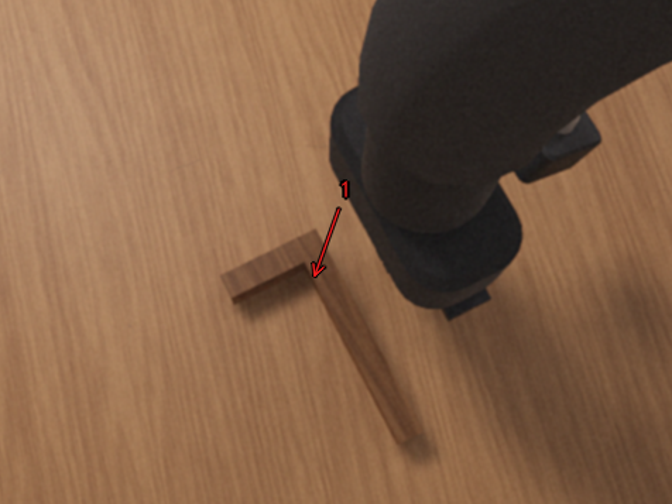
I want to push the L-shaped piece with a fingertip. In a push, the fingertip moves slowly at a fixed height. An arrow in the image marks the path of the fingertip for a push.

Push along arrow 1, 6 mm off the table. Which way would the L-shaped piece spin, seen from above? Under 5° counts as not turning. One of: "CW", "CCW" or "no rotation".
CCW
